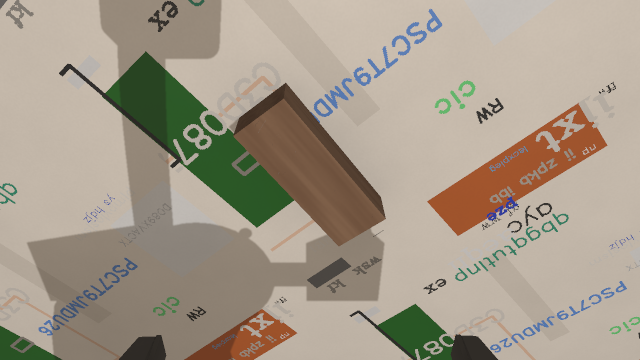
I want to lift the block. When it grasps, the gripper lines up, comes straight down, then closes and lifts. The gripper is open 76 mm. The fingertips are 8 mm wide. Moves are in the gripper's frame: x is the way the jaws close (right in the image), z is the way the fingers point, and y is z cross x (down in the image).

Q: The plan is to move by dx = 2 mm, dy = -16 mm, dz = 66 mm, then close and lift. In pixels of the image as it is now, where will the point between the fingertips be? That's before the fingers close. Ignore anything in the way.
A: (315, 164)

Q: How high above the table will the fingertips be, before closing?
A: 7 mm

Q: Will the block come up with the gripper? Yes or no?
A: Yes

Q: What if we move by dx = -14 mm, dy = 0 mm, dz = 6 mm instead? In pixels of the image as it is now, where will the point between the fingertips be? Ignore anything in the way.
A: (258, 325)
